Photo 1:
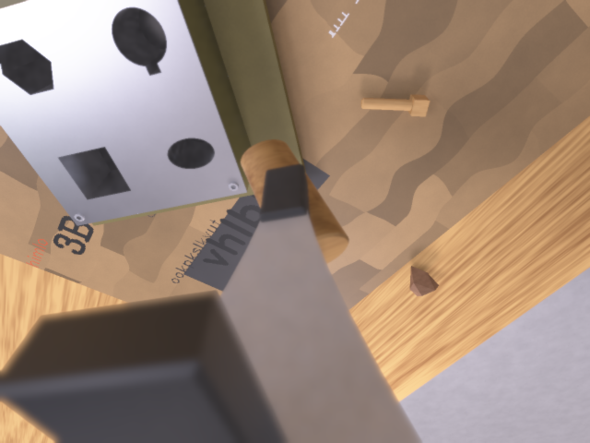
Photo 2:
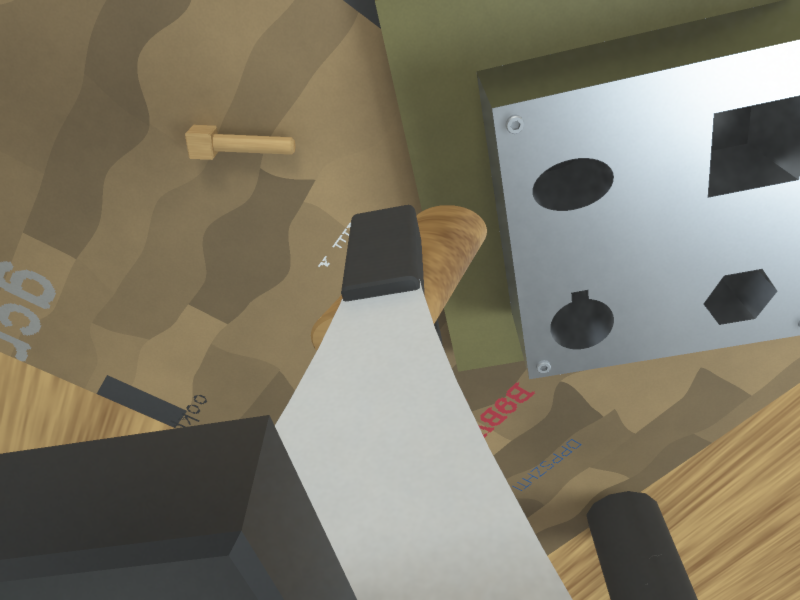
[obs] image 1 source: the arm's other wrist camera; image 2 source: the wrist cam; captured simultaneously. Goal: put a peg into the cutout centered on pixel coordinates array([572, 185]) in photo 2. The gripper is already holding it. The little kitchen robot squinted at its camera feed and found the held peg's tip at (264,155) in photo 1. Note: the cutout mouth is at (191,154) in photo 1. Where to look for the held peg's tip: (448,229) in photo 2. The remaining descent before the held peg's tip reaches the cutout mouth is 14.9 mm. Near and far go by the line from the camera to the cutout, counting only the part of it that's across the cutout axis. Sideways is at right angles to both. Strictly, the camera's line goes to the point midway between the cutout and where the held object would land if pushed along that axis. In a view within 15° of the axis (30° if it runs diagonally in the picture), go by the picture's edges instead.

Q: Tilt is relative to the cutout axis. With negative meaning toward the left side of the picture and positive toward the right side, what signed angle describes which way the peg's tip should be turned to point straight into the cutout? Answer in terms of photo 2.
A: -16°
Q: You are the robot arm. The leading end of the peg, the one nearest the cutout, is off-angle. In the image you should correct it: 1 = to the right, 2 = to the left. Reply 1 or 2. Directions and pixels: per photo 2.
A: 2
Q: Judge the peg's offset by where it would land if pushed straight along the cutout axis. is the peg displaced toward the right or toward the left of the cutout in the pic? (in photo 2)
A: toward the left
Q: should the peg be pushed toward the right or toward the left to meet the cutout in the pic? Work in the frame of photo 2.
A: toward the right
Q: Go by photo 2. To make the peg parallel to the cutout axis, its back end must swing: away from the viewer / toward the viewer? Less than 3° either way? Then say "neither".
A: away
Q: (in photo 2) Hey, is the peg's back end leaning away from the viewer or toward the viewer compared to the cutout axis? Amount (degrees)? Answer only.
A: 13° toward
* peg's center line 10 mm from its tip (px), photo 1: (271,167)
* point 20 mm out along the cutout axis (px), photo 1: (180,174)
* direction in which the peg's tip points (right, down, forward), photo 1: [-0.34, -0.64, 0.69]
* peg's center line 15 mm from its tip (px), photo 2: (432,250)
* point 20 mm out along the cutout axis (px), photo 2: (590,215)
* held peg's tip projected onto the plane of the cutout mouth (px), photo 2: (445,206)
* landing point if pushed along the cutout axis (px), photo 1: (266,140)
